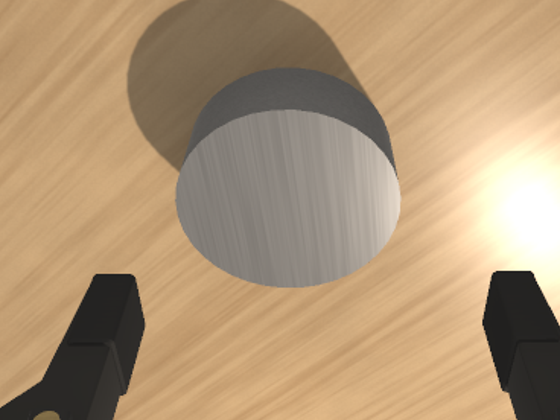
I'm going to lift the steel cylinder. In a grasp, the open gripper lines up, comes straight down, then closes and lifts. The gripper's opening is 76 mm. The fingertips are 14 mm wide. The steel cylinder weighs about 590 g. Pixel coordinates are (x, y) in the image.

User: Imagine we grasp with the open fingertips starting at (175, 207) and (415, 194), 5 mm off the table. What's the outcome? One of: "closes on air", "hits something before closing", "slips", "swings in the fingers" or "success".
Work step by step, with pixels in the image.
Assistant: Way in: clear.
The fingers overlap it by 19 mm from their tips.
Width at the pads: 61 mm
Once gripped, the pads press on it about 10° from head-on.
Weight: about 590 g
Center of mass: (289, 181), 13 mm horizontally from the middle of where it's gripped
The pads can hold that.
Answer: success
